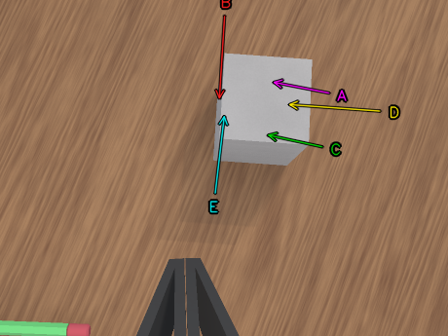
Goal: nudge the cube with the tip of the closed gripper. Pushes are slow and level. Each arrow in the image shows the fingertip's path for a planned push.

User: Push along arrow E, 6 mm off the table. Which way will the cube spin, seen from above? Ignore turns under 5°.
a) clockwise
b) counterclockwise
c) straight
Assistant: a
